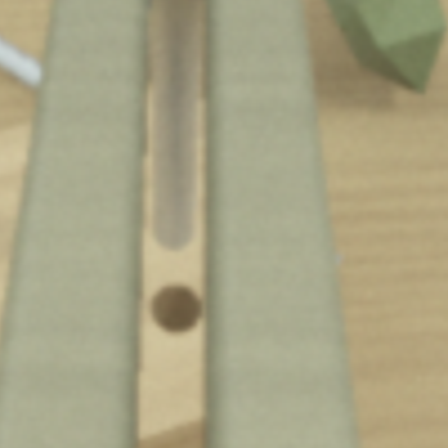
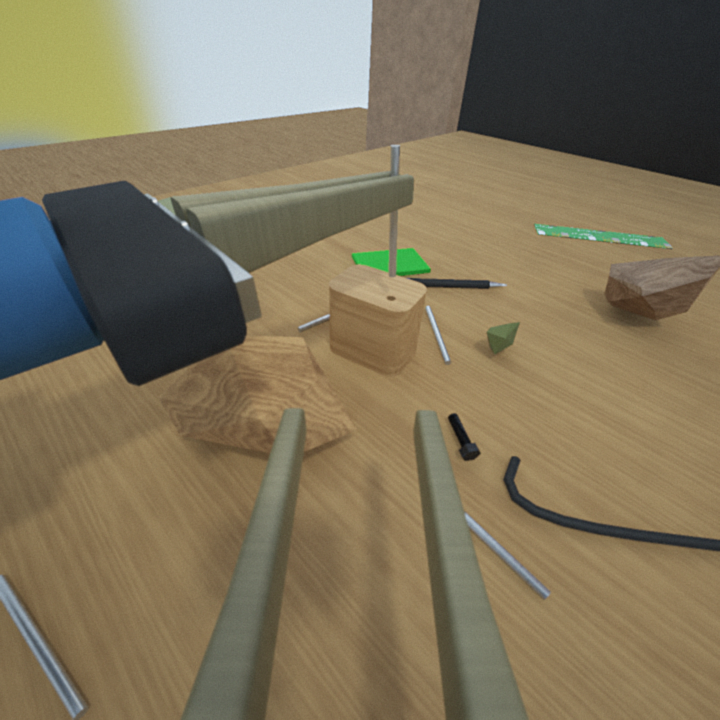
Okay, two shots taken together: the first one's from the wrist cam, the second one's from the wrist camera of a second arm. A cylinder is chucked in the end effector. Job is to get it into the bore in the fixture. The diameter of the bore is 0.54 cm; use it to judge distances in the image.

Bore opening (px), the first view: x=176, y=308
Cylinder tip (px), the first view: x=174, y=231
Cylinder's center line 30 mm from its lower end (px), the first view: x=176, y=45
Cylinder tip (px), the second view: x=392, y=275
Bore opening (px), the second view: x=391, y=298
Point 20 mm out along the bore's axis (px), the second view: x=394, y=266
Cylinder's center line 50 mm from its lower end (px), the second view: x=394, y=178
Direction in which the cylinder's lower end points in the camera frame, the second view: [0.03, 0.78, 0.63]
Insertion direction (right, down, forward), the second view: [-0.04, 0.75, 0.66]
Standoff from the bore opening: 14 mm
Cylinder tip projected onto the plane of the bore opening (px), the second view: x=390, y=296
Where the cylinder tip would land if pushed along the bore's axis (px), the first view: x=162, y=303
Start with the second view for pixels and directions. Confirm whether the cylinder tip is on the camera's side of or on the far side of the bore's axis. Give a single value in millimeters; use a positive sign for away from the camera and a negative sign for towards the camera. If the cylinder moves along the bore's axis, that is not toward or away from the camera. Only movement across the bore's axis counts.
1
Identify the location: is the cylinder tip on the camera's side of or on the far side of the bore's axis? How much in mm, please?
Far side, 1 mm
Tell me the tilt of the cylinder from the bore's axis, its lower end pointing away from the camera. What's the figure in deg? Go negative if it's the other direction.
-2
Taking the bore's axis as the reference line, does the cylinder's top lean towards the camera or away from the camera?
Away
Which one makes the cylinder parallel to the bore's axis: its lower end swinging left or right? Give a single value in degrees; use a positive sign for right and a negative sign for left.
-4
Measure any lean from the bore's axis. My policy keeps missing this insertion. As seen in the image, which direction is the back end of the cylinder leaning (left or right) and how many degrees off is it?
Left, 4 degrees
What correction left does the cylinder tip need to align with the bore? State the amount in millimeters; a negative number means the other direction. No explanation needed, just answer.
-1
